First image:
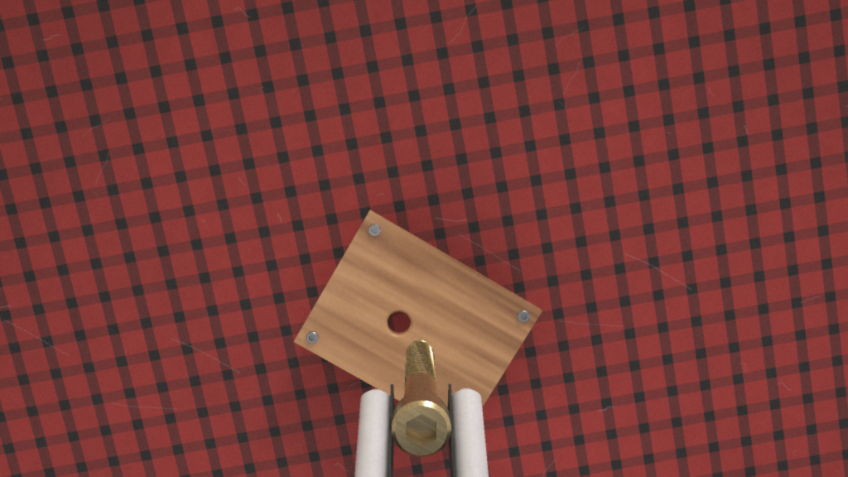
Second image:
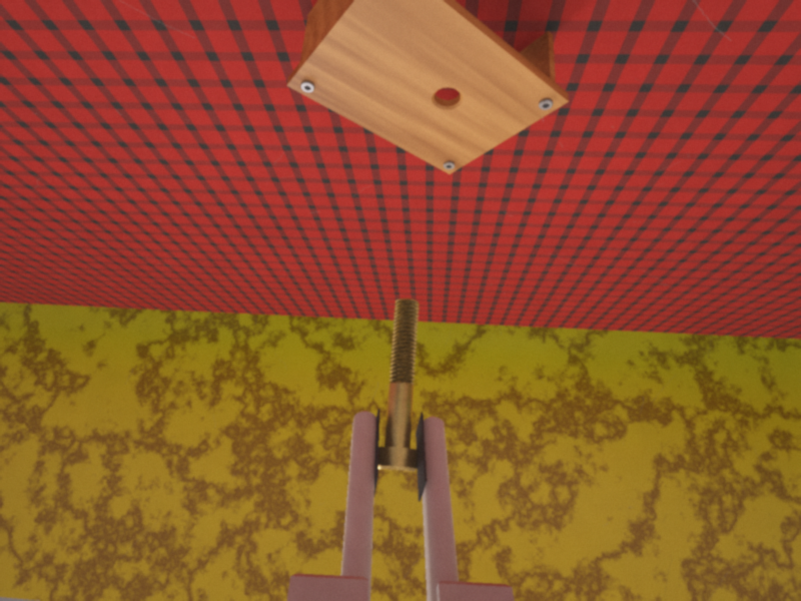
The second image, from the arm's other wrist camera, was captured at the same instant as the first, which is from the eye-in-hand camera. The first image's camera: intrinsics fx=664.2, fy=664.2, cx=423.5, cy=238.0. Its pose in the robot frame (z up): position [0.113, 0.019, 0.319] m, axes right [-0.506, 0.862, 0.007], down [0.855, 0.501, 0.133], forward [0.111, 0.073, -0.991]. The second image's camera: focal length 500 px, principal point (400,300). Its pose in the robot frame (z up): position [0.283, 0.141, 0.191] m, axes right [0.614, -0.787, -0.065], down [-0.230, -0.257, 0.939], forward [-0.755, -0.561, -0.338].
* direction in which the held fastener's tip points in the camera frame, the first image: [-0.01, -0.14, 0.99]
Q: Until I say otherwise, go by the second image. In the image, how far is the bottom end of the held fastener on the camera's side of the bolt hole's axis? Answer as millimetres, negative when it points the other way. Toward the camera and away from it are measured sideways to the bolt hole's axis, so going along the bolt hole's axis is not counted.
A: -9.8
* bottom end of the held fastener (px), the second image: (407,301)
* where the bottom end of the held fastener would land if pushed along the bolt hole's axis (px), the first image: (419,296)
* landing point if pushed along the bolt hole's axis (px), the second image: (419,116)
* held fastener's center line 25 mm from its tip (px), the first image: (420,384)
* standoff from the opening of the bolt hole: 73.9 mm
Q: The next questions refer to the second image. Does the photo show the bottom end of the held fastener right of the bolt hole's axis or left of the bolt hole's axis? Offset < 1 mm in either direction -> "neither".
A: left
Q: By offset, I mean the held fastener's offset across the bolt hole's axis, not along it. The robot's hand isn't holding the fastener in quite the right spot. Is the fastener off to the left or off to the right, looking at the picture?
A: It's off to the left.
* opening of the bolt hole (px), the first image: (398,323)
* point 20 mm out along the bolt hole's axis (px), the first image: (397,337)
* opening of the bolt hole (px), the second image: (447,98)
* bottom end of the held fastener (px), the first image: (419,352)
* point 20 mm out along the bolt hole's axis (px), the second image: (445,145)
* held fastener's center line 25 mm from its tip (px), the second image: (401,377)
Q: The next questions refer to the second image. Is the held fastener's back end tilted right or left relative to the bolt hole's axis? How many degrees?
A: 0 deg
